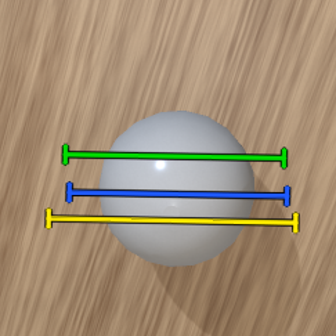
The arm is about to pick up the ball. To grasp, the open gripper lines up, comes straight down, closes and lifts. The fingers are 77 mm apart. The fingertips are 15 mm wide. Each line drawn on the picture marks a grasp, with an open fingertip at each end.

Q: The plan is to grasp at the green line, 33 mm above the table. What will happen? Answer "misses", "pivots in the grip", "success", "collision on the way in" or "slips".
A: success
